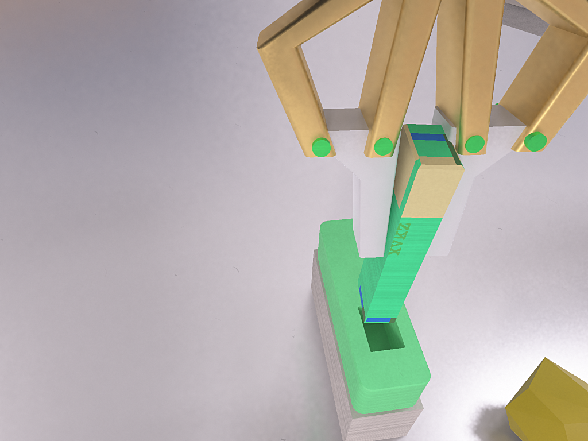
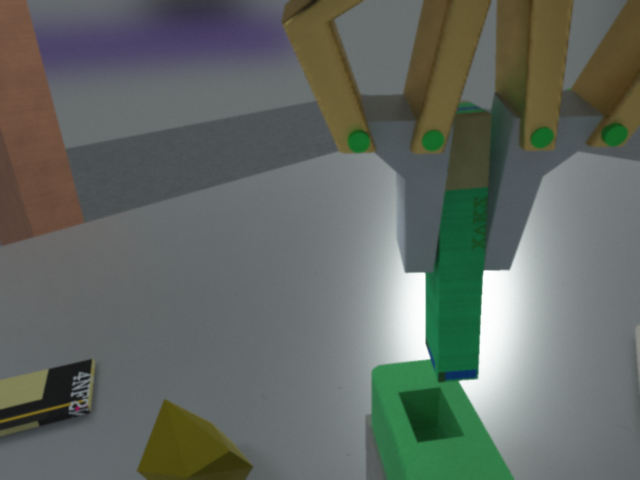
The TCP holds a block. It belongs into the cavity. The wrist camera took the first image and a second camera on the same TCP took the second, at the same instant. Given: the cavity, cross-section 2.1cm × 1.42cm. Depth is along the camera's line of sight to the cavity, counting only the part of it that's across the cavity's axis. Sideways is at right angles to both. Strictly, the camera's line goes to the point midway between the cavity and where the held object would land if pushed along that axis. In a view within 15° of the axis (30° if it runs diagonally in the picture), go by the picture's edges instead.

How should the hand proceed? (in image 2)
Tilt the block's back end 3 degrees right, pivoting on its tip. Roll it 7 degrees counterclockwise, as seen from its back end. Shift the block 5 mm left and 2 mm closer to the camera. Then guide it straight in.
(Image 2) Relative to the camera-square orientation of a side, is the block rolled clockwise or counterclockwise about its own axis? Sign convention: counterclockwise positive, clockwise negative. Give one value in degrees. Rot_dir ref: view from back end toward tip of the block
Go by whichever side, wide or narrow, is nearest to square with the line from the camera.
+15
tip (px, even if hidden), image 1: [374, 302]
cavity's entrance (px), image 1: [380, 326]
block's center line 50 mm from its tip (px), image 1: [408, 210]
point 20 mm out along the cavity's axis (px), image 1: [389, 299]
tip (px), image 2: [450, 362]
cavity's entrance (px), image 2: [429, 413]
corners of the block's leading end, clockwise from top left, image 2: [427, 346], [459, 344], [474, 379], [440, 382]
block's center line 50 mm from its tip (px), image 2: [453, 202]
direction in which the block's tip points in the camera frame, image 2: [0.08, 0.91, 0.40]
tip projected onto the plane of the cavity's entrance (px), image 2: [446, 411]
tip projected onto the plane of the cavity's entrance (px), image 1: [368, 327]
